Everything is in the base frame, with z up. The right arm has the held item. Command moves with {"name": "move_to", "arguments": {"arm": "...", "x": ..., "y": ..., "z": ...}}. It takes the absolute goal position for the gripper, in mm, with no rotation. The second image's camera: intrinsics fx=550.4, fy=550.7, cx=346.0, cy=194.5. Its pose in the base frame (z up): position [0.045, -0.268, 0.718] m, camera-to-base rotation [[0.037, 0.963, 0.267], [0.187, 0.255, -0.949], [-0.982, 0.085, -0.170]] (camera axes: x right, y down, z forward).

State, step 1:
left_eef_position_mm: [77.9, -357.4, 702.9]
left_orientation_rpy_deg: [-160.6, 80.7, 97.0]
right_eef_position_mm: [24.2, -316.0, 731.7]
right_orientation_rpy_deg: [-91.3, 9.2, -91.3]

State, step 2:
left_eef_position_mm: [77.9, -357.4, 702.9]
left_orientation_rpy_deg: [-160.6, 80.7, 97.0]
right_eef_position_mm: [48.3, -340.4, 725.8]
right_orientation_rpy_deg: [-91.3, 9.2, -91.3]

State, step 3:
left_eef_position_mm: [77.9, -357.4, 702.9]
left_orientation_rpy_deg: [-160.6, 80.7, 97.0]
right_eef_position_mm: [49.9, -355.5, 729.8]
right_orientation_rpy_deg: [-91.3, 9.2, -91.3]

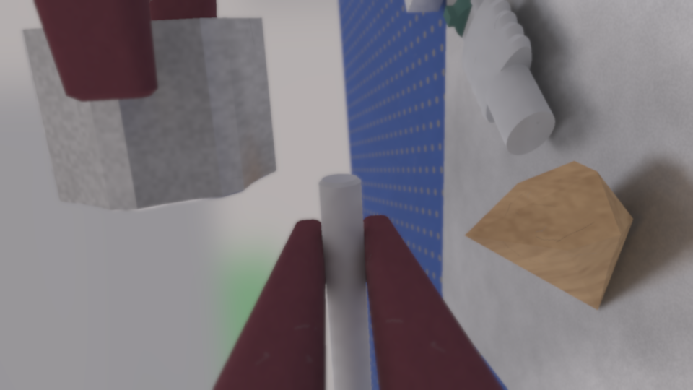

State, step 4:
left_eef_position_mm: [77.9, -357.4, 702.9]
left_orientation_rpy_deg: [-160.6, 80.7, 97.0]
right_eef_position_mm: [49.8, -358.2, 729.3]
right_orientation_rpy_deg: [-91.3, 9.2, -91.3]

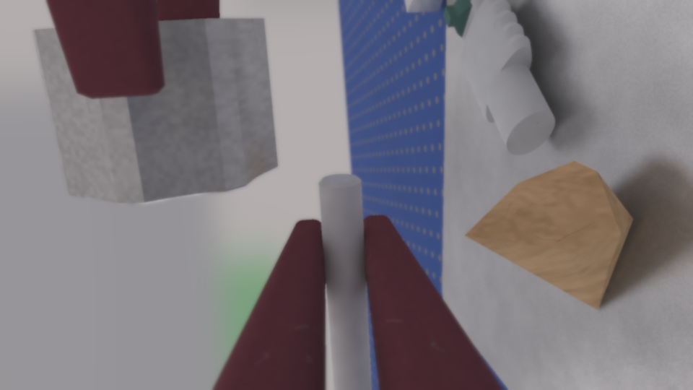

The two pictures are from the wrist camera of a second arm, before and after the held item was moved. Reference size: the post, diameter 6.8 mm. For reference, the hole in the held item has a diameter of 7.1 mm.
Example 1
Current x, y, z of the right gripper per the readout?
[49.8, -358.2, 729.3]
